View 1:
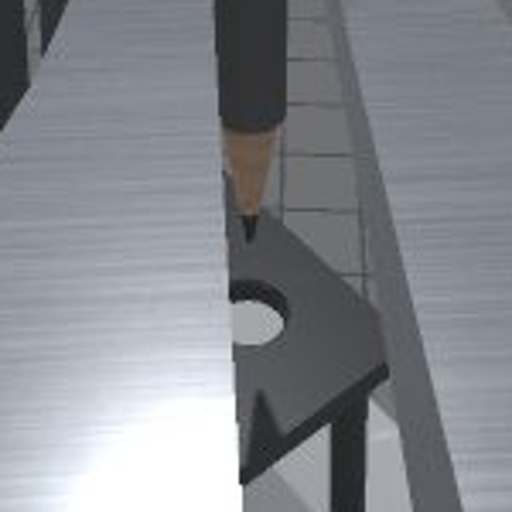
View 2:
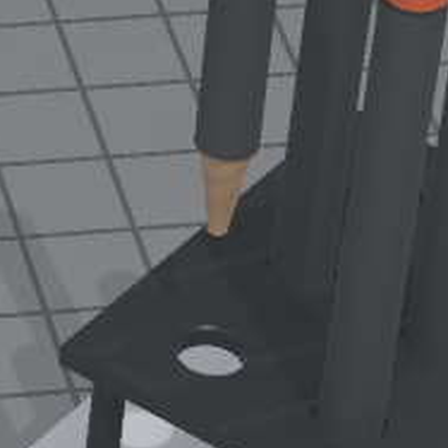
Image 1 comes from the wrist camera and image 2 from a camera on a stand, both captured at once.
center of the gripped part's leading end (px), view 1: (250, 239)
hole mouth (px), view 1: (248, 311)
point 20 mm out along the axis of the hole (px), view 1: (247, 188)
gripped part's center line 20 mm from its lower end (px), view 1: (249, 110)
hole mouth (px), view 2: (211, 350)
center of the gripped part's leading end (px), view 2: (214, 258)
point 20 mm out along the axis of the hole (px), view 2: (225, 240)
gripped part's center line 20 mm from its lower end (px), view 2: (226, 143)
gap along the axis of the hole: 14.5 mm
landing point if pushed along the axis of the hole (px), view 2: (204, 337)
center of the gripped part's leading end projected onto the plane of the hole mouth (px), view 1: (250, 328)
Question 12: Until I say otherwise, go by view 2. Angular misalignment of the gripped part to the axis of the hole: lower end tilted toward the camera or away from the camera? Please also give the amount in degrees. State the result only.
toward, 1 deg
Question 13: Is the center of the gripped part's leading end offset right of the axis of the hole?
no
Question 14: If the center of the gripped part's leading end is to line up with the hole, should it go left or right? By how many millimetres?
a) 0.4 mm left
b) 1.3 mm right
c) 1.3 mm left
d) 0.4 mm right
b
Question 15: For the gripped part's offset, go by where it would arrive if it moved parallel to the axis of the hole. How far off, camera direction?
2.5 mm too far from the camera.
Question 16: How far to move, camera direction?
2.5 mm toward the camera.
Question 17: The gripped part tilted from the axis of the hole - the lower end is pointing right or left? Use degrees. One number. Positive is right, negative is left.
1
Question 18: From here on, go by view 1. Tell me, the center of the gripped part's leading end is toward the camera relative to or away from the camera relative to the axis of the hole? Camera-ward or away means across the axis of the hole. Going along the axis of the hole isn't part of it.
toward
